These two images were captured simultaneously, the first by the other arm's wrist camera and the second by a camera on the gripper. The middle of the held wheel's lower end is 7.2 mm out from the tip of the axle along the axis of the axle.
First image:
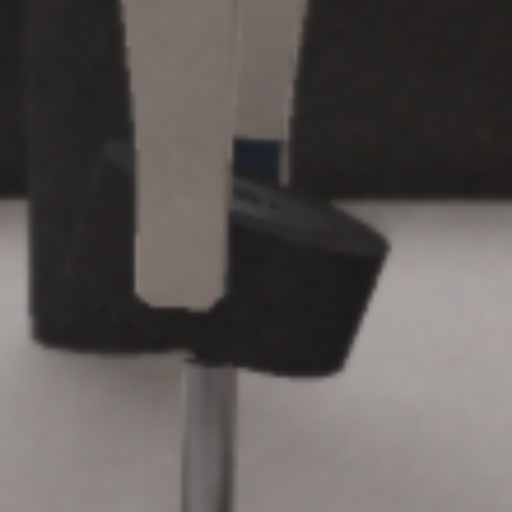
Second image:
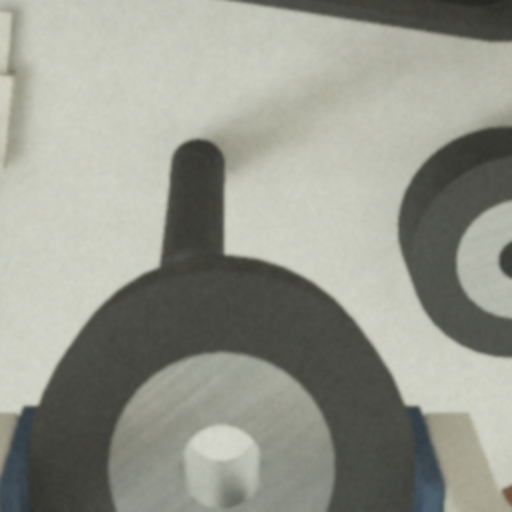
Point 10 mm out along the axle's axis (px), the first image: x=212, y=295
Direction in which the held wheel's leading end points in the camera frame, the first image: [-0.31, 0.86, 0.41]
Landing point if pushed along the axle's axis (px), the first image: x=203, y=367
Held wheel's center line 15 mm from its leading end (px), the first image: x=238, y=222
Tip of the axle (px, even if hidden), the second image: x=184, y=392
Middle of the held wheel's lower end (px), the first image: x=204, y=319
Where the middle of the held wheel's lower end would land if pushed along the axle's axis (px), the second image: x=221, y=394
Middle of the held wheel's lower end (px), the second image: x=220, y=424
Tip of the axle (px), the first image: x=211, y=361
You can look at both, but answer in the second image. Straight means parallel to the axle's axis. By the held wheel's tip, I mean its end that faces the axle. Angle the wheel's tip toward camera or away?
toward
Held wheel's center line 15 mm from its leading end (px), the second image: x=221, y=457
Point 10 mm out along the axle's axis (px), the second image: x=182, y=434
